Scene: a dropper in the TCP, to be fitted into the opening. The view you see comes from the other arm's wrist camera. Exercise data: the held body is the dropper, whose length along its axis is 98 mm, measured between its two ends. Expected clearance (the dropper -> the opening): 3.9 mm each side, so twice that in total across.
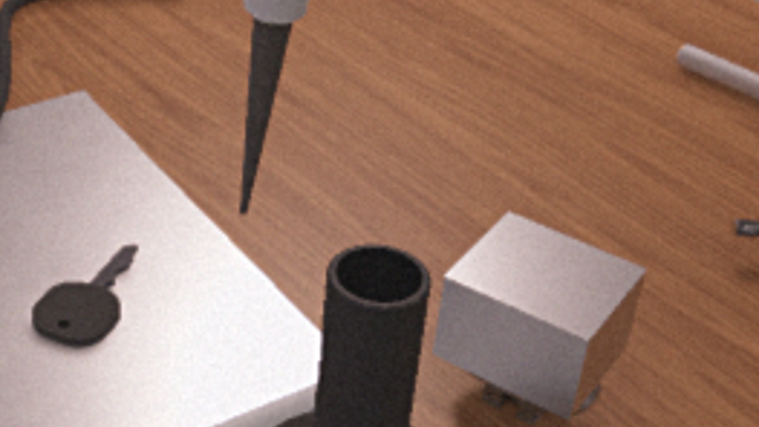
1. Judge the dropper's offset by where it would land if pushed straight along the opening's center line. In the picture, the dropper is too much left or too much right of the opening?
Too much left
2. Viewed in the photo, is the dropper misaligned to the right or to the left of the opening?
Left
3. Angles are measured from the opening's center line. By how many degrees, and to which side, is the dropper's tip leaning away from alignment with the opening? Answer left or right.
5 degrees, left
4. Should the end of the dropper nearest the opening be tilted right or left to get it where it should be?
right
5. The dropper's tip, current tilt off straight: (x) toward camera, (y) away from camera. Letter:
y
